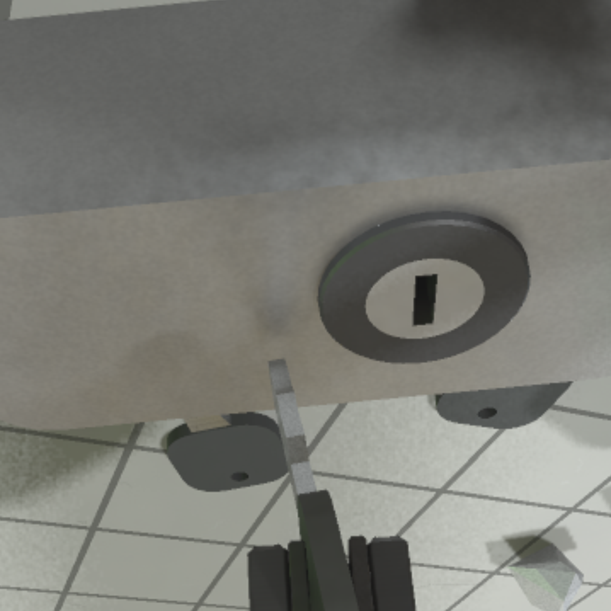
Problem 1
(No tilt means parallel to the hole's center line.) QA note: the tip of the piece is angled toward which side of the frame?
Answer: Left

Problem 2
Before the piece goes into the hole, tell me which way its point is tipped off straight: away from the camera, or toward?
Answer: Away

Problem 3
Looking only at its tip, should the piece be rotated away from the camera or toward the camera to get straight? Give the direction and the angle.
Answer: Toward the camera, 5.9°

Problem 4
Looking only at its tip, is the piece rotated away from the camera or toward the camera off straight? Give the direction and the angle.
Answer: Away from the camera, 5.9°

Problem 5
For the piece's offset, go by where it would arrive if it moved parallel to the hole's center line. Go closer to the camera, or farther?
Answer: Closer.

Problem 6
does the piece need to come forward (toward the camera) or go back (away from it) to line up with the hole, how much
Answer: forward, 7.0 mm

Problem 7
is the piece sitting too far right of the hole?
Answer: no
